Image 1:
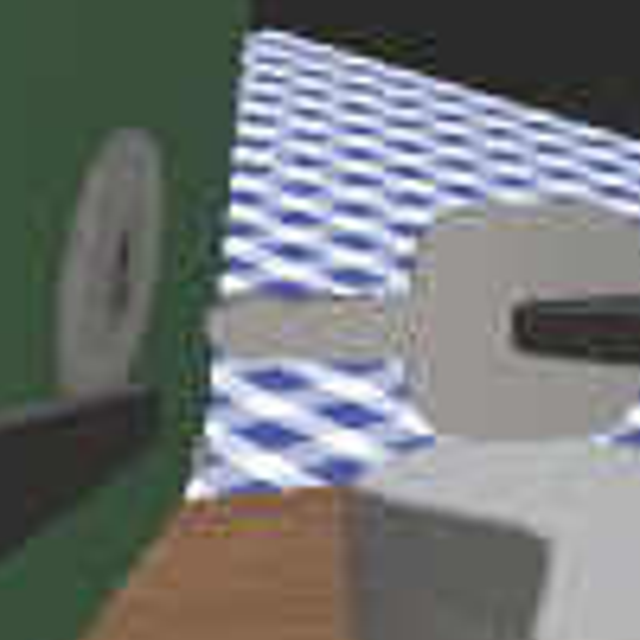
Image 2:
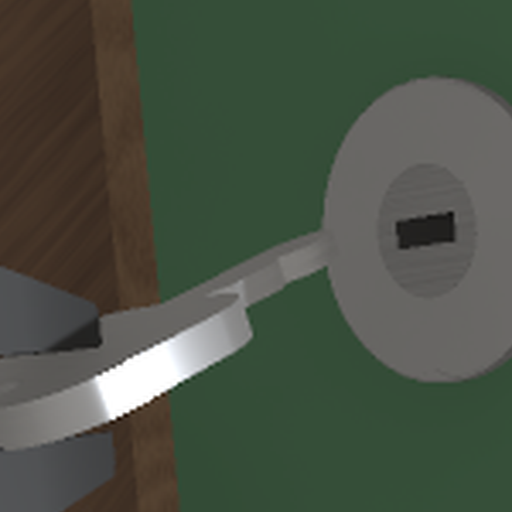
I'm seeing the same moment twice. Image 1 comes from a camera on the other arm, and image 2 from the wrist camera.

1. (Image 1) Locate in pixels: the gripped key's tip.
(205, 322)
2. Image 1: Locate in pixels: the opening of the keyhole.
(122, 271)
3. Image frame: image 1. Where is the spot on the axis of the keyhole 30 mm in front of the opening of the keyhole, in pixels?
(393, 316)
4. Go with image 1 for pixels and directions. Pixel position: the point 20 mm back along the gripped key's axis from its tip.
(388, 323)
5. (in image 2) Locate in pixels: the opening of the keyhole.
(425, 230)
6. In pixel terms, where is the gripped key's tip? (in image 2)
(327, 242)
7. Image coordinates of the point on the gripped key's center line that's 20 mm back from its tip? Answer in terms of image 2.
(194, 311)
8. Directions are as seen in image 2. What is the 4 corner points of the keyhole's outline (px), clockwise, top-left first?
(395, 221), (453, 211), (457, 240), (398, 250)
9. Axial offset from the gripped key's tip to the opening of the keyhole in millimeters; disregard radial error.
9.7 mm
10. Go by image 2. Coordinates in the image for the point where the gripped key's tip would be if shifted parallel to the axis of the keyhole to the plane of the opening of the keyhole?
(395, 239)
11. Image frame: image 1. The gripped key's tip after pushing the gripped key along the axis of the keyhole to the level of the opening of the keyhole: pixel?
(120, 307)
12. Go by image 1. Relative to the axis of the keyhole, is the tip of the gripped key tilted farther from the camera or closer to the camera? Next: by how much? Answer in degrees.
16° closer
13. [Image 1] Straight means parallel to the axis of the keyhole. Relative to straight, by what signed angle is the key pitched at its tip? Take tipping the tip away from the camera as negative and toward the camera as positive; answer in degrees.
+16°
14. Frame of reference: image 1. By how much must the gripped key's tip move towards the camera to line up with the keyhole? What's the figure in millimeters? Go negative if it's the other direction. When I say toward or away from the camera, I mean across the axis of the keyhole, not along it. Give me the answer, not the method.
1.7
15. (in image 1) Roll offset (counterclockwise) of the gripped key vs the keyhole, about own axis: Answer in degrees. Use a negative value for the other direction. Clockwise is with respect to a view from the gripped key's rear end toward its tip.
1
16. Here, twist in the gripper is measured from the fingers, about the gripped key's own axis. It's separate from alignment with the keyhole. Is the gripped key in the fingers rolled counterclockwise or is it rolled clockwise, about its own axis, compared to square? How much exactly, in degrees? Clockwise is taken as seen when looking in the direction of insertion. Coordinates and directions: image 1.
1° counterclockwise
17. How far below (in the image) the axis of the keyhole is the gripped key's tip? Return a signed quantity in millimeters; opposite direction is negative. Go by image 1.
4.0
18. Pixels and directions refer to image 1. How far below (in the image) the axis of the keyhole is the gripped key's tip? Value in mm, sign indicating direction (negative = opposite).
4.0
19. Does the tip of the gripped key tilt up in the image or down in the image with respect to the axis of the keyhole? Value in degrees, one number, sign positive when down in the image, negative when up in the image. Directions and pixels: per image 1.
9
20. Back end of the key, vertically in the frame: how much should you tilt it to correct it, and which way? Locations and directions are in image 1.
9°, down
